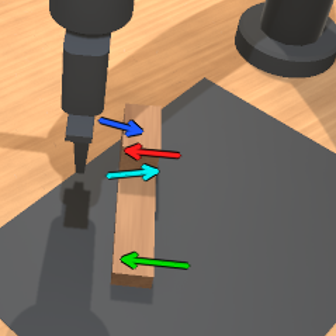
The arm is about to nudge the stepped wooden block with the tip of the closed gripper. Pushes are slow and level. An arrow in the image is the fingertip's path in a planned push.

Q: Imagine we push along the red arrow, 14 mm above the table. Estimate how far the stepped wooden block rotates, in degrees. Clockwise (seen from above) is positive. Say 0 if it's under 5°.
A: -19
